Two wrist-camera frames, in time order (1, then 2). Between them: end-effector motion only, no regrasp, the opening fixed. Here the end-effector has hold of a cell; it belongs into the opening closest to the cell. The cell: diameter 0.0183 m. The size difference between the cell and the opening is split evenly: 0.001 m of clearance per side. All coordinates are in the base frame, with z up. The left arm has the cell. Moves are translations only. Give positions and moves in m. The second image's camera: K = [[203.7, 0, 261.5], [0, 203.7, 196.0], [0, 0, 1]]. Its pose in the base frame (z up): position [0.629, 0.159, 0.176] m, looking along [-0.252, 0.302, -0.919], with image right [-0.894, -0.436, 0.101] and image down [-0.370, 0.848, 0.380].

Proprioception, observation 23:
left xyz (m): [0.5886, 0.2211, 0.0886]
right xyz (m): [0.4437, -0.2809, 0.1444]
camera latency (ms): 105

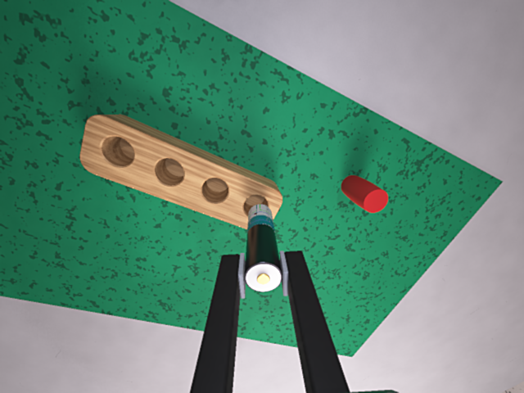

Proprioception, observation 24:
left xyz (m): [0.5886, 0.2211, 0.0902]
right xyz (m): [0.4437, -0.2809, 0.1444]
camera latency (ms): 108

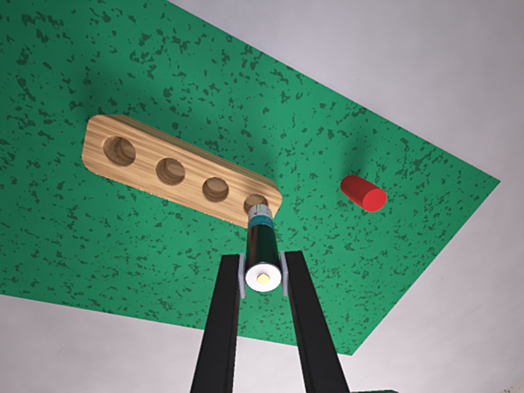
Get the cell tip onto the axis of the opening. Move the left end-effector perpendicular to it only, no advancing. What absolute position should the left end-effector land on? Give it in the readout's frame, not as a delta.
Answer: [0.5917, 0.2202, 0.0902]

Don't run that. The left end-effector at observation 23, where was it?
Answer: [0.5886, 0.2211, 0.0886]

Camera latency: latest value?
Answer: 108 ms
